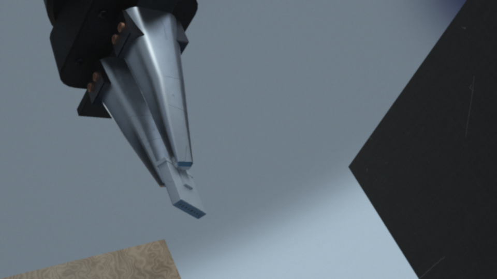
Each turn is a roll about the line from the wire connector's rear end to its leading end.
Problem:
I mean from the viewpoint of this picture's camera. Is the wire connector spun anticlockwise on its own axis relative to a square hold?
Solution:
no

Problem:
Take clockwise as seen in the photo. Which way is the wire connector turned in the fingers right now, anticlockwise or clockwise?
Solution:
clockwise

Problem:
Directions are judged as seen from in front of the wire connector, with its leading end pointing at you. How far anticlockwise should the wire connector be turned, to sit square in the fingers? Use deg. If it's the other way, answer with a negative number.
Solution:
31

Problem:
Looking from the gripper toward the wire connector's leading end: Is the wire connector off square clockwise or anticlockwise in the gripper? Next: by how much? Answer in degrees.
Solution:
31 degrees anticlockwise
